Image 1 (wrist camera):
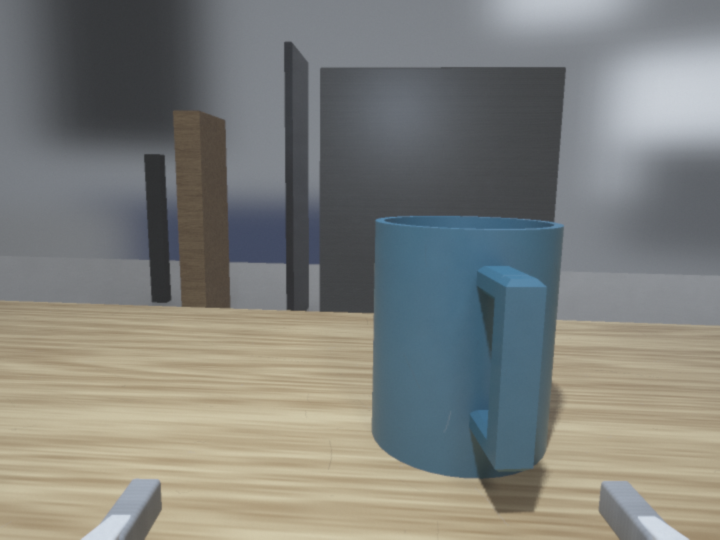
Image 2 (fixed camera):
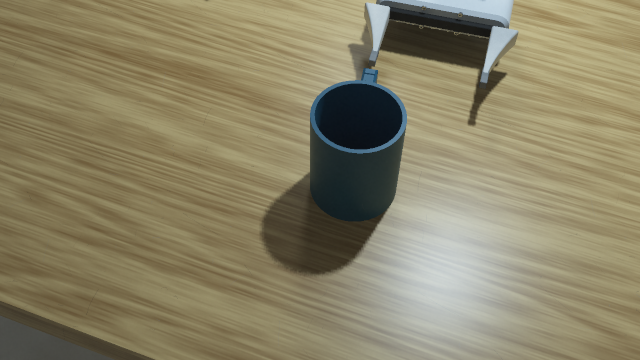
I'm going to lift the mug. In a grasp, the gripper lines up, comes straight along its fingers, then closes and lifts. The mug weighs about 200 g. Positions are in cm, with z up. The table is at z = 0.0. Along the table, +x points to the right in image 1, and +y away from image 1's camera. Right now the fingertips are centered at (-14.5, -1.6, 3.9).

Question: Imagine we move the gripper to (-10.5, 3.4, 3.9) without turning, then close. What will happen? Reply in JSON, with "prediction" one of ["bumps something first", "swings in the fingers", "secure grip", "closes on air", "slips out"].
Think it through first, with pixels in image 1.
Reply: Open fingertips: (353, 399) and (654, 401)
Their height above the table: 3.9 cm
Way in: clear.
The fingers overlap it by 0.6 cm from their tips.
Width at the pads: 1.1 cm
Once gripped, the pads press on it head-on.
Weight: about 200 g
Center of mass: (464, 348)
The pads can hold that.
Answer: {"prediction": "secure grip"}

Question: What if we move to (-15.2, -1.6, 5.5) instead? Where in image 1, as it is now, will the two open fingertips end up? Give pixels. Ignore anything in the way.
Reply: (125, 425) and (573, 428)

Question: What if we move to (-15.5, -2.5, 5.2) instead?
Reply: (89, 462) and (574, 465)
